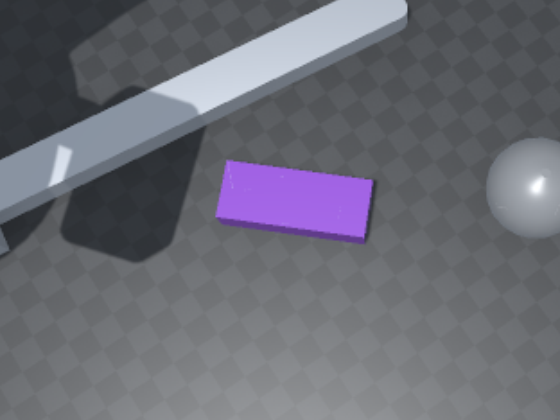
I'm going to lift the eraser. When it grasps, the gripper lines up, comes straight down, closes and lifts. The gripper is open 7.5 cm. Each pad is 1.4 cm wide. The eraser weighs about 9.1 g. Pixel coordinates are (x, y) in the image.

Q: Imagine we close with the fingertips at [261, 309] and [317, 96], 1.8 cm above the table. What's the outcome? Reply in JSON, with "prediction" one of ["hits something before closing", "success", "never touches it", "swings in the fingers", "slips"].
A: {"prediction": "never touches it"}
